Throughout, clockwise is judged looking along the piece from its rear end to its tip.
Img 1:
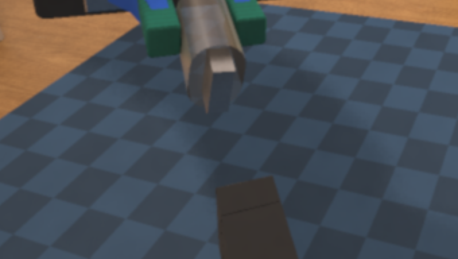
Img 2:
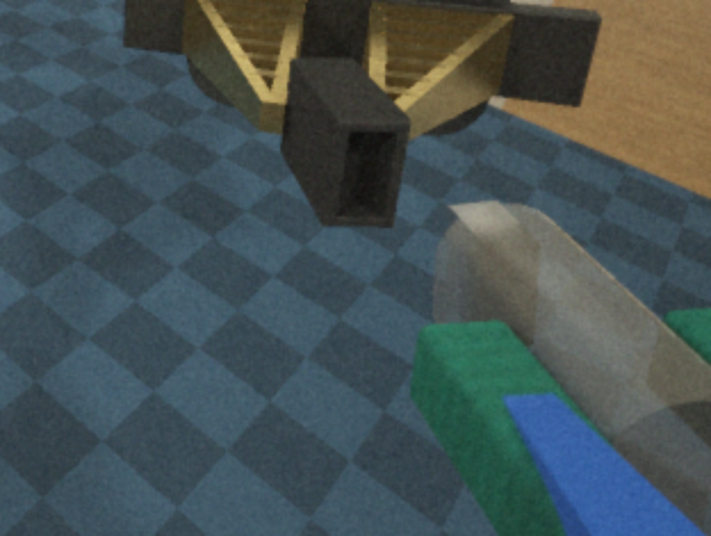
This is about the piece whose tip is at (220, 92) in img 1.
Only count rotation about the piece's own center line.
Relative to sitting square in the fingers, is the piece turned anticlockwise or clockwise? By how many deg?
6° anticlockwise
